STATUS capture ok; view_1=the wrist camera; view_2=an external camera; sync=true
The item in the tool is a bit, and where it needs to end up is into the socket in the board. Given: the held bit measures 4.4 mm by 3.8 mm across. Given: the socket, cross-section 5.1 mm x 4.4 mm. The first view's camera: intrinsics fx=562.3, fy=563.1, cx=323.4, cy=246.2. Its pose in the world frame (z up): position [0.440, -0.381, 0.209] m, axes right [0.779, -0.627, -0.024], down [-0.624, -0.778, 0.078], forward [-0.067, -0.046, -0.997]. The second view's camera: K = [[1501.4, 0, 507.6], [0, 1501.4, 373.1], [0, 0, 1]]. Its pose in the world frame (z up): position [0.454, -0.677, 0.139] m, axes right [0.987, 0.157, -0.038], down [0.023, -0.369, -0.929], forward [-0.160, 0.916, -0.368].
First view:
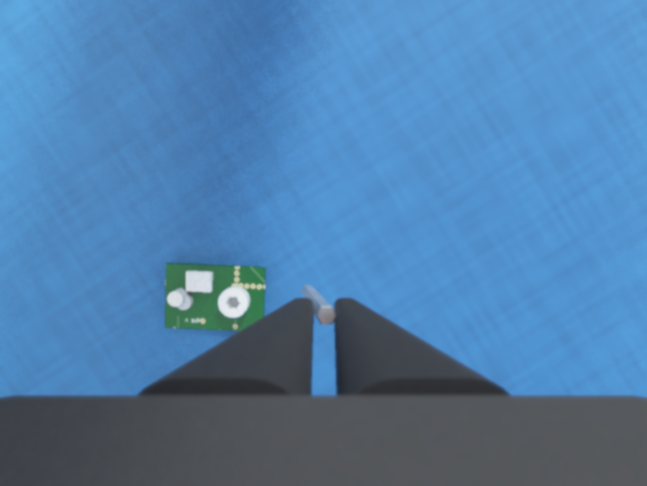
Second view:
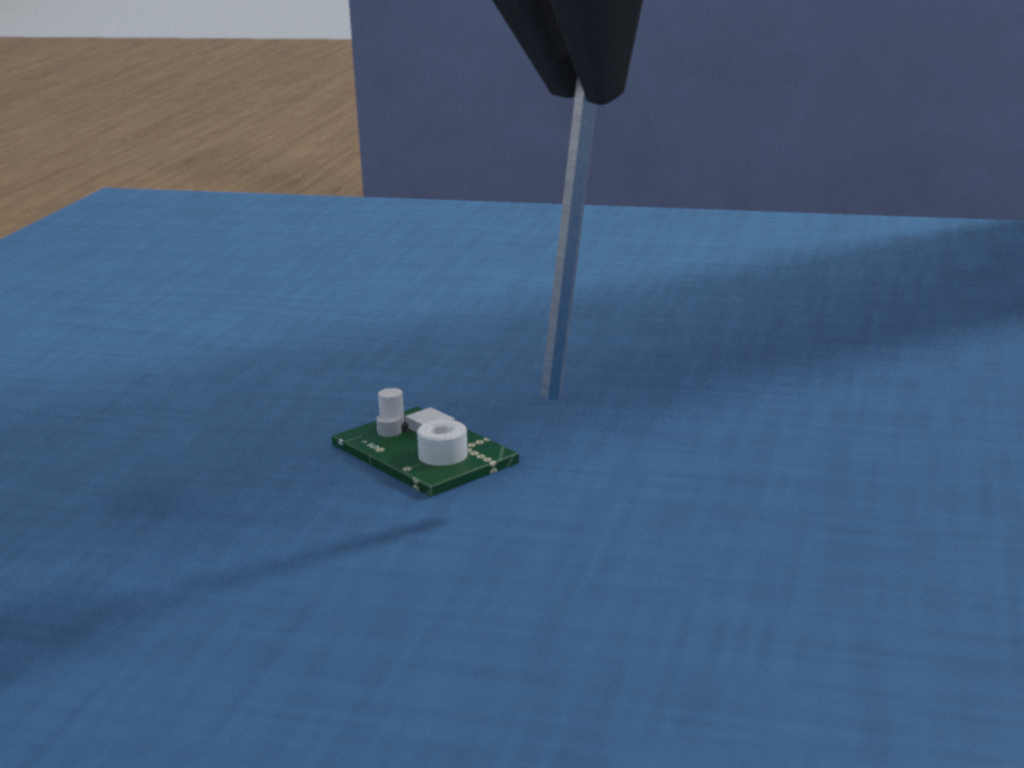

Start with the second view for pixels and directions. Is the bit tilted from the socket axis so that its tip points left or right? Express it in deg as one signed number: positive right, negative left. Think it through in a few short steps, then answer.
Tip at (550, 396)
50 mm back along its center line: (579, 157)
If it were straight, that would be at (543, 154)
The difference has a component of 35.1 px right
At about 5.24 px/mm, that's 35.1 / 5.24 = 6.7 mm
Its rear end leans asin(6.7 / 50) = 8° that way, so its tip points left
Answer: -8
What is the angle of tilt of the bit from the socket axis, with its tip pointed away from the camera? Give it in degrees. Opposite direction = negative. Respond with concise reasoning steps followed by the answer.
If it were straight, the bit would be seen about 68° from end-on
It's seen about 67° from end-on
Its rear end leans 68 - 67 = 1° closer to the camera, so its tip points farther from the camera
Answer: 1
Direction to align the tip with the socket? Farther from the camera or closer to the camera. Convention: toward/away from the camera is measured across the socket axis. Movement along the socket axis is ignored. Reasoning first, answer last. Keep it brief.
The second view: tip at (550, 396), socket at (441, 428)
The first view: tip at (307, 290), socket at (232, 303)
Let g be the gap along the axis, d the offset away from the second view's camera, and s the offset to the right in the second view
s ≈ 23.2 mm
In the second view it looks 5.2 mm out along the axis: 0.92 g + 0.4 d - 0.02 s = 5.2
In the first view it looks 14.3 mm across the axis (down is positive): -1.0 d - 0.1 s = 14.3
Solving: g = 13.4 mm, d = -16.6 mm
Answer: Farther
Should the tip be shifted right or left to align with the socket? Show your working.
Tip at (550, 396), socket at (441, 428)
Gap along the axis ≈ 13.3 mm
Pushed straight in, it lands at (552, 455)
Its miss has a component of 109.6 px right
Scale that way ≈ 4.72 px/mm
Offset = 109.6 / 4.72 = 23.2 mm
Answer: Left
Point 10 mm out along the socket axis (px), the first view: (227, 308)
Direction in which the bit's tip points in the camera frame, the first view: [-0.08, 0.01, 1.00]
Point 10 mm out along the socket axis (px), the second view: (439, 385)
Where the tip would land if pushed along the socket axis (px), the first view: (309, 284)
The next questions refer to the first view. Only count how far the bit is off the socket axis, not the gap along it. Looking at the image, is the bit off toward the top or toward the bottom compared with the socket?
It's off toward the top of the image.
